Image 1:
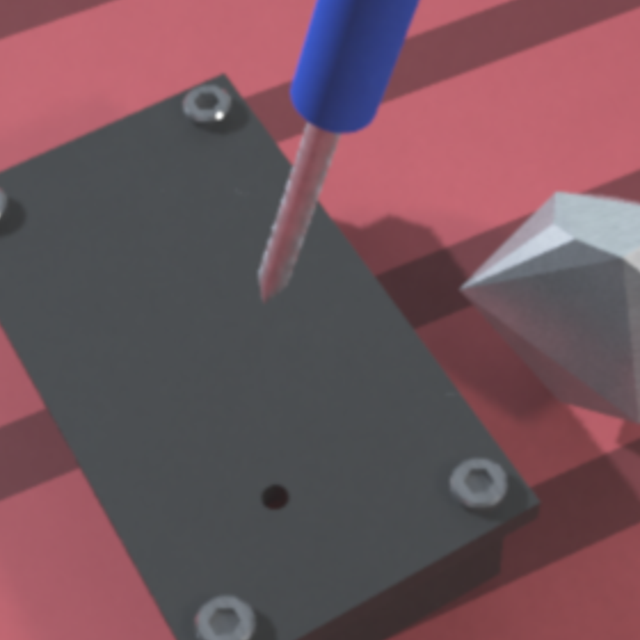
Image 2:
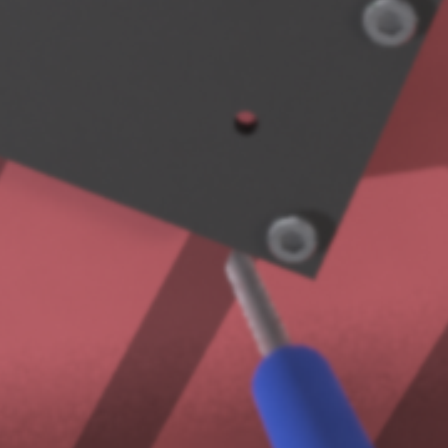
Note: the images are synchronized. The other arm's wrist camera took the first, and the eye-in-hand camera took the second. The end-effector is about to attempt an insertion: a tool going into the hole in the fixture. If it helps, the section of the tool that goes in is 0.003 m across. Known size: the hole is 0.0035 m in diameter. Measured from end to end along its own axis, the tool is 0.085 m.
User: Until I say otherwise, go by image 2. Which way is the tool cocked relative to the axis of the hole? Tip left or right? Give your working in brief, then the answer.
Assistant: Tip at [233, 251]
30 mm back along its center line: [288, 374]
If it were straight, that would be at [212, 417]
The difference has a component of 70.4 px right
At about 11.09 px/mm, that's 70.4 / 11.09 = 6.3 mm
Its back end leans asin(6.3 / 30) = 12° that way, so its tip points left
Final answer: left

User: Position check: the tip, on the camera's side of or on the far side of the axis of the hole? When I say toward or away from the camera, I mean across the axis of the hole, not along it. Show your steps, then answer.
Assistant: Image 2: tip at [233, 251], hole at [246, 124]
Image 1: tip at [265, 301], hole at [275, 497]
Let g be the gap along the axis, d the offset away from image 2's camera, and s the offset to the right in image 2
s ≈ 0.5 mm
In image 2 it looks 14.1 mm out along the axis: 0.42 g + 0.91 d = 14.1
In image 1 it looks 19.4 mm out along the axis: 0.46 g - 0.49 d - 0.74 s = 19.4
Solving: g = 39.9 mm, d = -2.9 mm
Final answer: camera's side

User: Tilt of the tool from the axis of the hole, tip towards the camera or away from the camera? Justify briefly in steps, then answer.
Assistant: Tip at [233, 251]
30 mm back along its center line: [288, 374]
If it were straight, that would be at [212, 417]
The difference has a component of 47.7 px towards the camera
At about 9.6 px/mm, that's 47.7 / 9.6 = 5.0 mm
Its back end leans asin(5.0 / 30) = 10° that way, so its tip points away from the camera
Final answer: away
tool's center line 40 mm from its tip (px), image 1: [357, 31]
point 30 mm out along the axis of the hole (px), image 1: [251, 367]
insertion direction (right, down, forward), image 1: [0.01, 0.52, 0.85]
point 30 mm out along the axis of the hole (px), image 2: [231, 230]
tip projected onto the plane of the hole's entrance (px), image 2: [251, 106]
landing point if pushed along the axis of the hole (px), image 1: [294, 485]

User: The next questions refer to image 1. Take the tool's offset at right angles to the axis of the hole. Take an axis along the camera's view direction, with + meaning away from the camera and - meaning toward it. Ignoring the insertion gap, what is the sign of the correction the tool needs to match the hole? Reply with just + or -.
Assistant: -

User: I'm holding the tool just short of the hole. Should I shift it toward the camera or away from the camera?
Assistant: I should shift it toward the camera.

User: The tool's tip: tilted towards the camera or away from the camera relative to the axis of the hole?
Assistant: away
